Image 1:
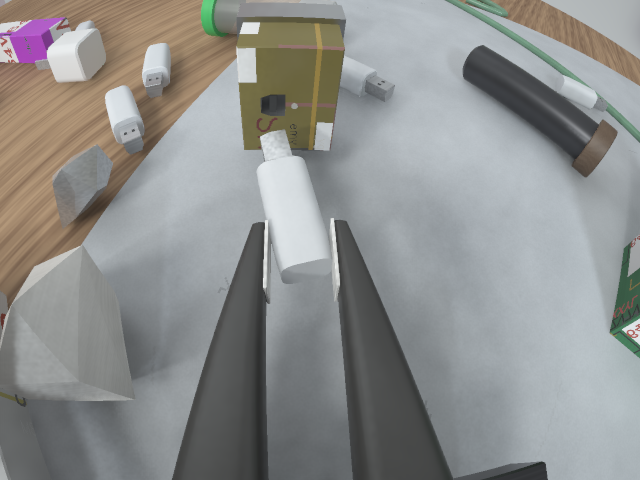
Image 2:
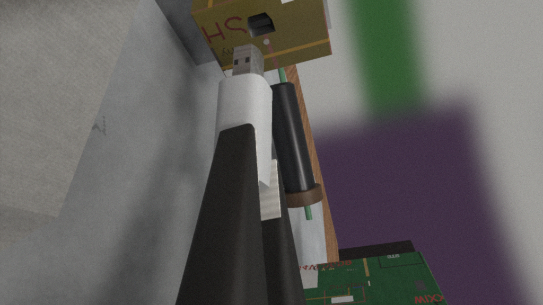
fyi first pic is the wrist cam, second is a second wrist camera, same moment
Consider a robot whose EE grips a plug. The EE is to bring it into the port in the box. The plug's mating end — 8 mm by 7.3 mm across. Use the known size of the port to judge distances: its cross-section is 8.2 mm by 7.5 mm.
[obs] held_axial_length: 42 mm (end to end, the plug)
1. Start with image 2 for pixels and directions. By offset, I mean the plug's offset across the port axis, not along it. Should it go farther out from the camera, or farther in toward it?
Farther in toward the camera, 1.6 mm.
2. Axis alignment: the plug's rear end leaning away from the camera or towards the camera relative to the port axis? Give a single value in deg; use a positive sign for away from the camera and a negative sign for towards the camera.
+14
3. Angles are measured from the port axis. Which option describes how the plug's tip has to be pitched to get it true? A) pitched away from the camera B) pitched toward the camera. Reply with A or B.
A
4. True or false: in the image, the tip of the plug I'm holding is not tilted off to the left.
True
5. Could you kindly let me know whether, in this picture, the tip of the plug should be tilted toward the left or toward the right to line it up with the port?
The tip should be tilted toward the left.
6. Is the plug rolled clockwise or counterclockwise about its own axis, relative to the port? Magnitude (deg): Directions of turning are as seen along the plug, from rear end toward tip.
Counterclockwise, 3°
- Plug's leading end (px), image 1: (272, 140)
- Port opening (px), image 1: (273, 105)
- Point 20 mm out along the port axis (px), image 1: (270, 149)
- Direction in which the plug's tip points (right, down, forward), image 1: [-0.26, -0.87, 0.41]
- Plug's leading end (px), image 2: (247, 52)
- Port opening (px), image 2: (260, 24)
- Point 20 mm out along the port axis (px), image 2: (261, 67)
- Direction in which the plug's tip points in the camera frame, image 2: [0.01, -0.94, 0.35]
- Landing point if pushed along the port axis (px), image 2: (247, 29)
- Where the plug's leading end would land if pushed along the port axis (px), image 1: (274, 116)
